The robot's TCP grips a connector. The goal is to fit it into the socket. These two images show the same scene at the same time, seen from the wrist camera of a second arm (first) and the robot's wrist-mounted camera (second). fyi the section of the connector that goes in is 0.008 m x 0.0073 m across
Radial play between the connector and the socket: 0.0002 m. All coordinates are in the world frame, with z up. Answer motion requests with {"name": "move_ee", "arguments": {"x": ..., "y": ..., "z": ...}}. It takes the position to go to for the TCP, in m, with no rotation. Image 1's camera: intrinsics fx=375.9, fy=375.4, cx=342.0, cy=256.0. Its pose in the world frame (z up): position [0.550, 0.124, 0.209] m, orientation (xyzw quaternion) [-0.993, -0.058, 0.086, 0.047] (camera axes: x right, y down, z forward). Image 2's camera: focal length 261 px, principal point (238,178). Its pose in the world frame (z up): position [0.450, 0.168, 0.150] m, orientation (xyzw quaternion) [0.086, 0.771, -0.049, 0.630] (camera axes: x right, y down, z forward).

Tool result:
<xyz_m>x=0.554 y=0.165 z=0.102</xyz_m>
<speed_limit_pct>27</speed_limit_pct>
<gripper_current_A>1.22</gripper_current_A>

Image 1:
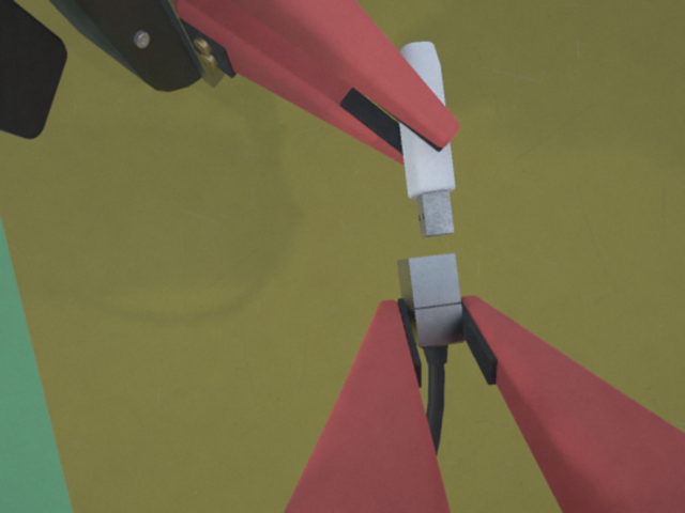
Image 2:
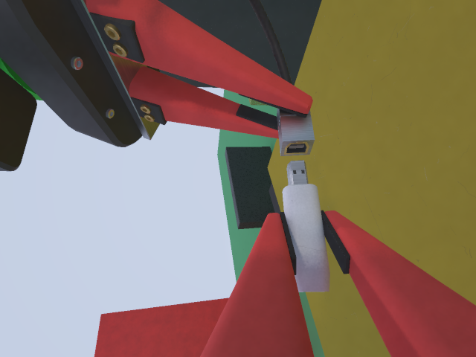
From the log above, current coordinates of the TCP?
x=0.554 y=0.165 z=0.102

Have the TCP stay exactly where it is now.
{"name": "move_ee", "arguments": {"x": 0.554, "y": 0.165, "z": 0.102}}
